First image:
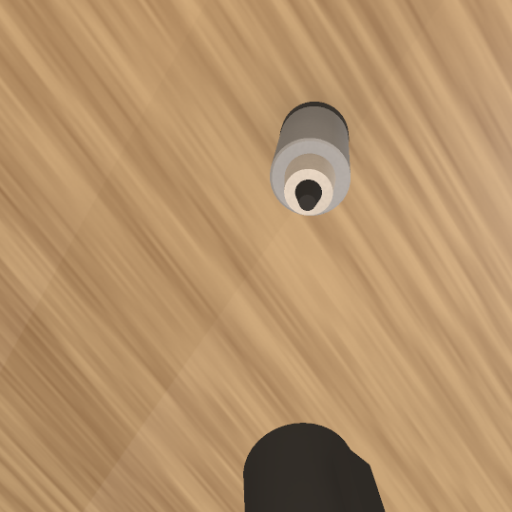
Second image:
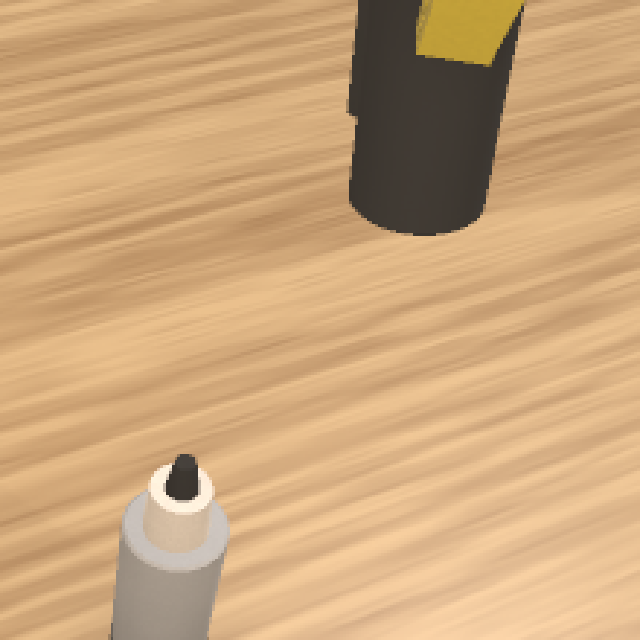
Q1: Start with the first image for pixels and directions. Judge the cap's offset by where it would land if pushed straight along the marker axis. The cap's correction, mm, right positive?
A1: -3 mm
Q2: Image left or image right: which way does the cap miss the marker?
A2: Image right
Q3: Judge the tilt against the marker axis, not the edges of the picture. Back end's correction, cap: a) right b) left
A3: b
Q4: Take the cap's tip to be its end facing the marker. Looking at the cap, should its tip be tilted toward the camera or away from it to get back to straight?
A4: toward
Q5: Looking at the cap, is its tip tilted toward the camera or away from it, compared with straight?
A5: away
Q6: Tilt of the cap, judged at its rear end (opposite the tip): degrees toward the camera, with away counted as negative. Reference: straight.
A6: 6.9°
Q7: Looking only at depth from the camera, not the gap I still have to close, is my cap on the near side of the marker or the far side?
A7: It's on the far side.
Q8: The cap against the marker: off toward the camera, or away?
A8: away
